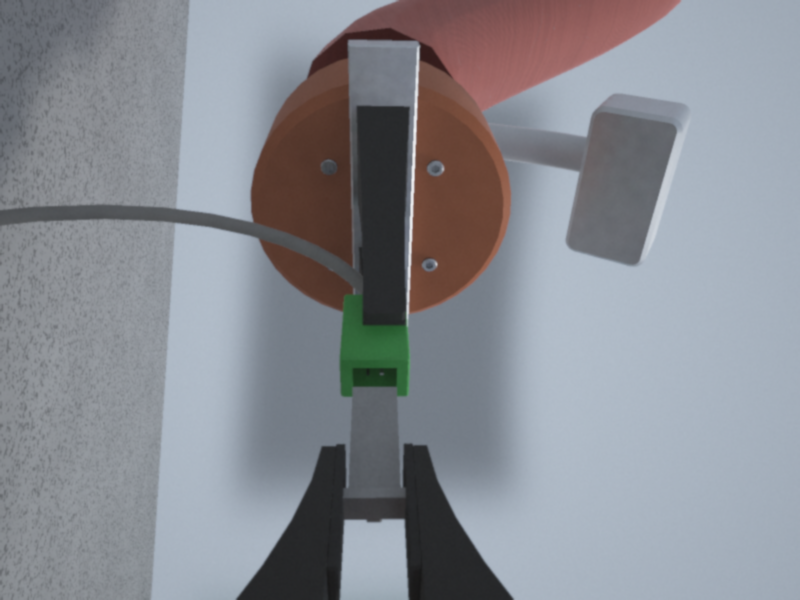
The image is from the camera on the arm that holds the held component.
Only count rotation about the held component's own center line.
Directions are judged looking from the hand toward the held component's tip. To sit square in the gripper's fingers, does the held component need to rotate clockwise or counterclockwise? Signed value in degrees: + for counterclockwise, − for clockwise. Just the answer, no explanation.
0
